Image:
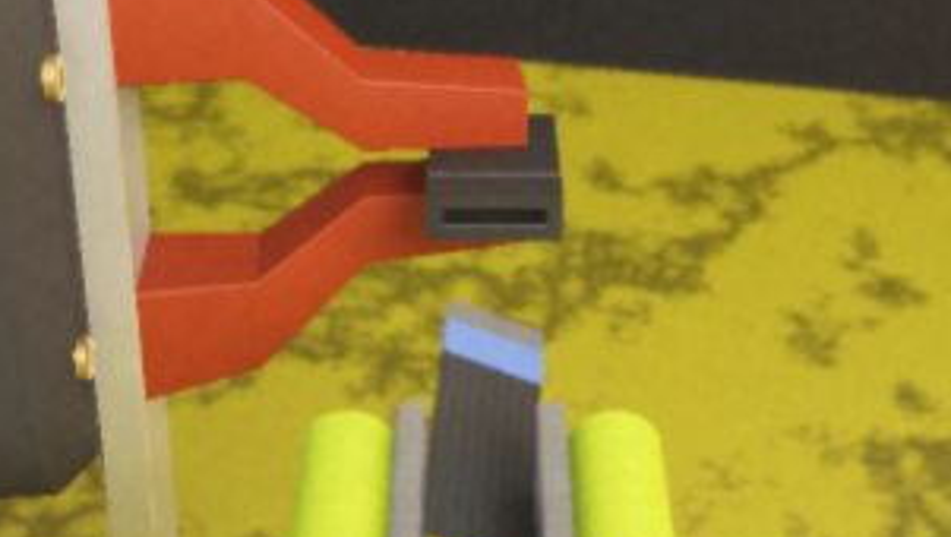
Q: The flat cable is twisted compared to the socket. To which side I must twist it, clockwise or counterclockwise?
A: Counterclockwise

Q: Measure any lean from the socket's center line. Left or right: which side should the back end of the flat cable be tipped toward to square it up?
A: Right

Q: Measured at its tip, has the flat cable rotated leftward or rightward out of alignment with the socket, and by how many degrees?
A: Rightward, 3°

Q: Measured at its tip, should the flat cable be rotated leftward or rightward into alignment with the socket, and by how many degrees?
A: Leftward, 3°

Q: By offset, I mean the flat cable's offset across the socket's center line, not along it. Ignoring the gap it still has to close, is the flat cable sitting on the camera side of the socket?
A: No

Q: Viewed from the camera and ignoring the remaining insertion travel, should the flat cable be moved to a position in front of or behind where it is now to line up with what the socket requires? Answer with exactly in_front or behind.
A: in_front
